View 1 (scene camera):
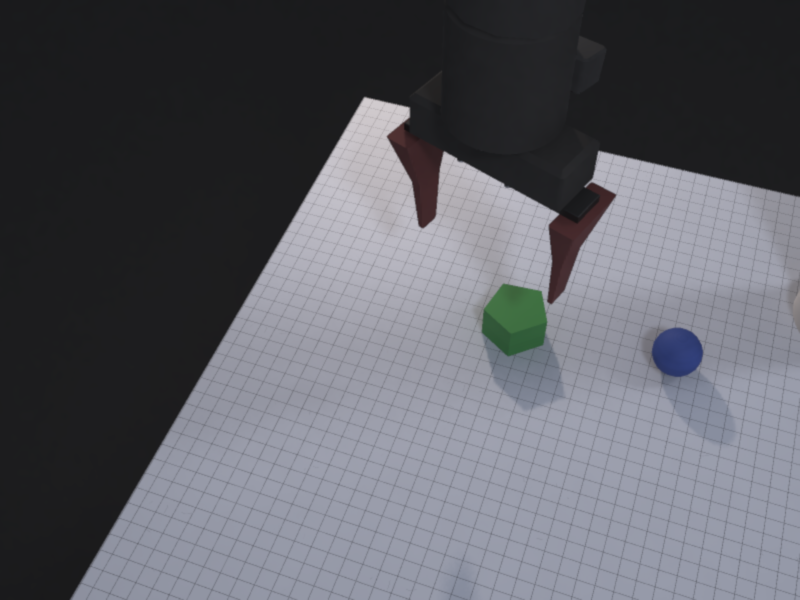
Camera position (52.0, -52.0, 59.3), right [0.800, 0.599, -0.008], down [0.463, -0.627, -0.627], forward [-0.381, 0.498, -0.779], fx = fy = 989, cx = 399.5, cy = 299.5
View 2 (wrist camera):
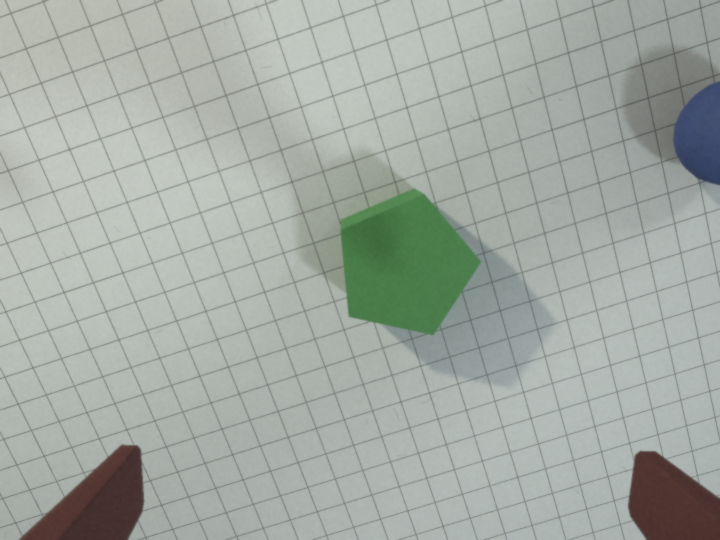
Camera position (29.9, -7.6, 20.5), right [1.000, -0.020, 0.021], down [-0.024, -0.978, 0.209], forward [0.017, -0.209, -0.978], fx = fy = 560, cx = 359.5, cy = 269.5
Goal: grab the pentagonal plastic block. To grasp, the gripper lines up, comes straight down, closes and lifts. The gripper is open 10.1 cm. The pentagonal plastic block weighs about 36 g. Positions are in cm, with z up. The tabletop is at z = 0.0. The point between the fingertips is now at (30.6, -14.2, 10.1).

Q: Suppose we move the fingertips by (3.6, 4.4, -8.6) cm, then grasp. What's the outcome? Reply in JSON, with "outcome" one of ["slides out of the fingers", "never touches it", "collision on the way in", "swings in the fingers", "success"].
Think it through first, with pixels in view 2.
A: Open fingertips: (328, 212) and (622, 218)
Their height above the table: 1.5 cm
Way in: clear.
The fingers overlap it by 1.3 cm from their tips.
Width at the pads: 3.2 cm
Once gripped, the pads press on it about 20° from head-on.
Weight: about 36 g
Center of mass: (401, 260), 1.6 cm horizontally from the middle of where it's gripped
The pads can hold that.
Answer: {"outcome": "success"}

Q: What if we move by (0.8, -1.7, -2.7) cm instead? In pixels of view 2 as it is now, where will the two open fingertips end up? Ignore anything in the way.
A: (219, 473) and (604, 477)
